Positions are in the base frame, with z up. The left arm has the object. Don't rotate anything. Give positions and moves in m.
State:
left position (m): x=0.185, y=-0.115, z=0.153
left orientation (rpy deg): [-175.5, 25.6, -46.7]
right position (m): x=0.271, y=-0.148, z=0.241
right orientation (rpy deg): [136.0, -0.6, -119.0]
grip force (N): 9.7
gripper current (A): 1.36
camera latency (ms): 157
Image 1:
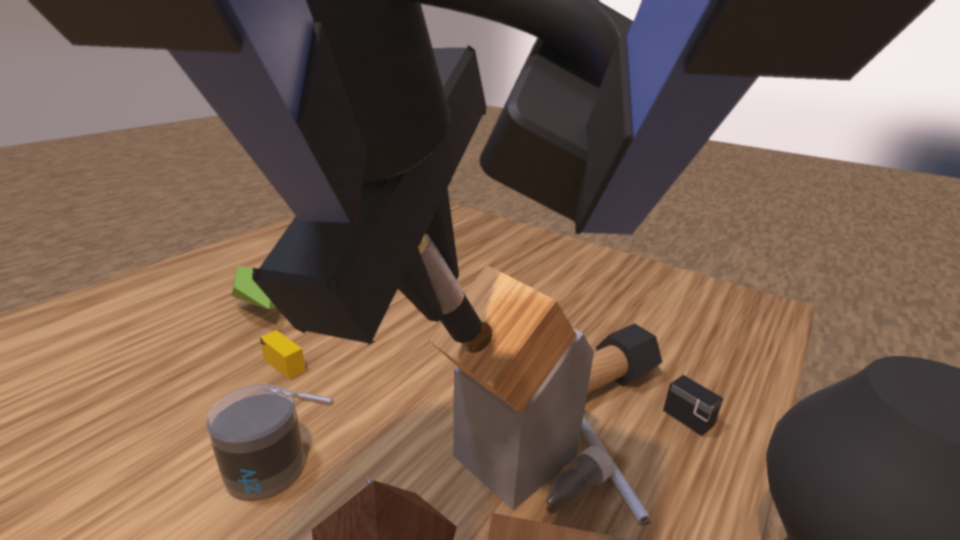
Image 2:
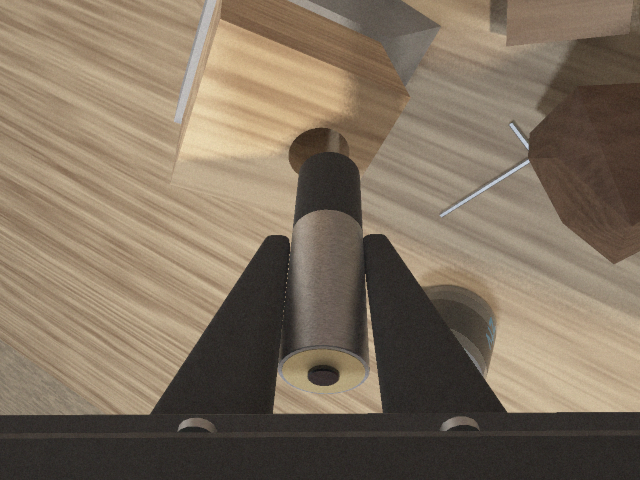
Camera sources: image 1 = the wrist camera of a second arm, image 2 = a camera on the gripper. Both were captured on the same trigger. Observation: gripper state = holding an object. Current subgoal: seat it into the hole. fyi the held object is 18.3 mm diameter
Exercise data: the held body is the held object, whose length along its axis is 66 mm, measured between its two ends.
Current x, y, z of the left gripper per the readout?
x=0.185, y=-0.115, z=0.153

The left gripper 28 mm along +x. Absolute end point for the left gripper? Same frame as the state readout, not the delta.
x=0.213, y=-0.115, z=0.153
